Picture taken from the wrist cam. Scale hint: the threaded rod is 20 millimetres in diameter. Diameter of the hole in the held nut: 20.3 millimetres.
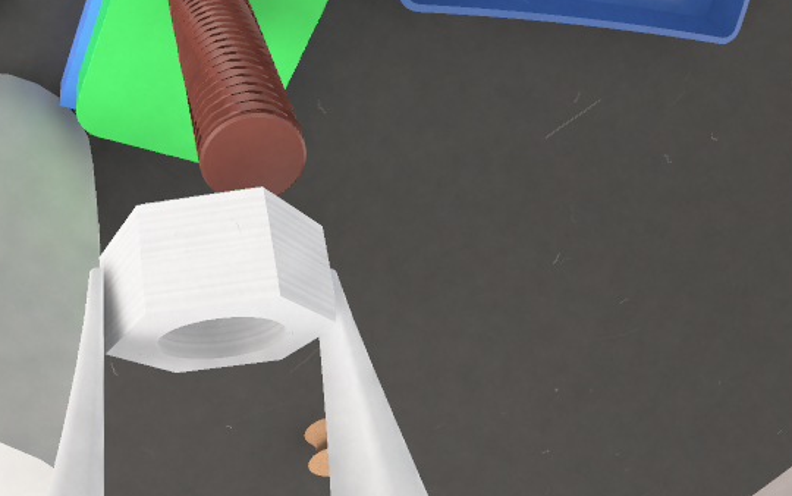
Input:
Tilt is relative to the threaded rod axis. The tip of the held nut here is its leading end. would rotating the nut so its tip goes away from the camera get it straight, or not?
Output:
yes

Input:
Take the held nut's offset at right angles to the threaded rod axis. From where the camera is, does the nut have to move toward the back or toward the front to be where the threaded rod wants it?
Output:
front

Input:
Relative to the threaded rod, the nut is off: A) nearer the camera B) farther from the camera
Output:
B
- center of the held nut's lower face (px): [209, 240]
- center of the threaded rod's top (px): [253, 161]
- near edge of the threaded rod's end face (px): [245, 118]
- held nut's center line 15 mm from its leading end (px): [220, 327]
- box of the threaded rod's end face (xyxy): [203, 117, 303, 201]
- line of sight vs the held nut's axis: 65°
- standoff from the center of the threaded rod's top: 0.016 m
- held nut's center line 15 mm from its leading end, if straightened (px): [220, 305]
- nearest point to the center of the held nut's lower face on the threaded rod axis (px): [269, 218]
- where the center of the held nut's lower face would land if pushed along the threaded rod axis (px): [200, 181]
